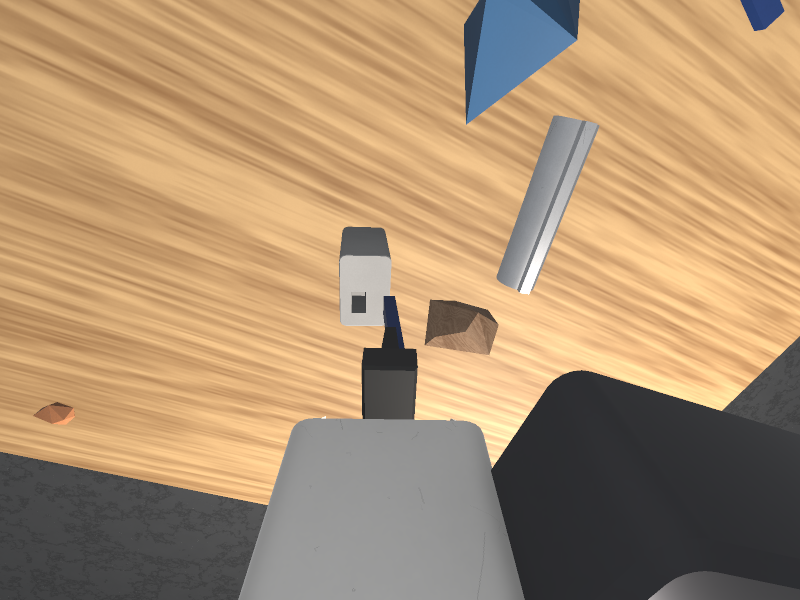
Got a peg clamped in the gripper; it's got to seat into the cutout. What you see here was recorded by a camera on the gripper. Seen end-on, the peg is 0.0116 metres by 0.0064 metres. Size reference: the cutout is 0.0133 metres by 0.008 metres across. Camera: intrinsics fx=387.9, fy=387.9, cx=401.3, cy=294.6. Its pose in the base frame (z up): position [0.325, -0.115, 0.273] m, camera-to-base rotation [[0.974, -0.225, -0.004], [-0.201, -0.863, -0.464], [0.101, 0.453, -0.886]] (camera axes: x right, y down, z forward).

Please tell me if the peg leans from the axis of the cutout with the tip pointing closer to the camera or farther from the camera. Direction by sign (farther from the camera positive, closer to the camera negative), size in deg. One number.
0.0
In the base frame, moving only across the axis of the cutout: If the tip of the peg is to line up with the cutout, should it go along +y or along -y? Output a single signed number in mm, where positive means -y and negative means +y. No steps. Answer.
-5.5
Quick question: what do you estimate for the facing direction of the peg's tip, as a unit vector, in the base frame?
[0.00, 0.00, -1.00]
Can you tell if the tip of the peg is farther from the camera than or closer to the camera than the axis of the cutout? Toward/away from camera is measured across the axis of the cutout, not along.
Farther
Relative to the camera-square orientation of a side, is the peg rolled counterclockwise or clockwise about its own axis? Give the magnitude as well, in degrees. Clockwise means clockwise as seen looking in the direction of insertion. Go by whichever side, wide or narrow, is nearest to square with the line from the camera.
Clockwise, 8.7°
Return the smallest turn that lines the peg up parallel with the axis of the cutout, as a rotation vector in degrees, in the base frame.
[0, 0, 0]
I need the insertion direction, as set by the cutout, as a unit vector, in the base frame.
[0.00, 0.00, -1.00]
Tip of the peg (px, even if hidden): [388, 304]
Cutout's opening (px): [358, 302]
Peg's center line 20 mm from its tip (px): [391, 322]
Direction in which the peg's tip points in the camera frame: [-0.10, -0.45, 0.89]
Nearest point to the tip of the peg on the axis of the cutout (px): [358, 302]
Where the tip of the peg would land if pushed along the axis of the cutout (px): [388, 304]
